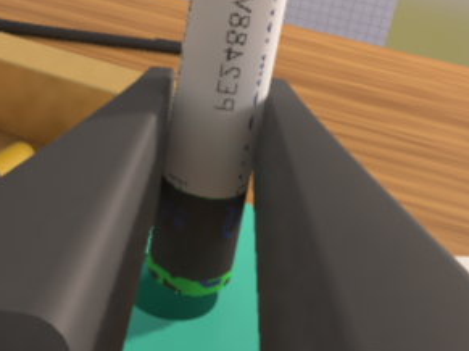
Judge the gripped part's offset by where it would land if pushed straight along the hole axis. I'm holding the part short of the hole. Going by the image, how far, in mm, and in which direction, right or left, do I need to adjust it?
3 mm, left
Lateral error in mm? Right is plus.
3 mm
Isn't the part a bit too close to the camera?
No
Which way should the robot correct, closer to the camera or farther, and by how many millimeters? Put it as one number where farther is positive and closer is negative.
-1 mm
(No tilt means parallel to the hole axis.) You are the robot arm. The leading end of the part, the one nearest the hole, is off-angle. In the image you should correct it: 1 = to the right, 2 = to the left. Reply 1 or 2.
2
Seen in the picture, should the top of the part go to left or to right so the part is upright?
right
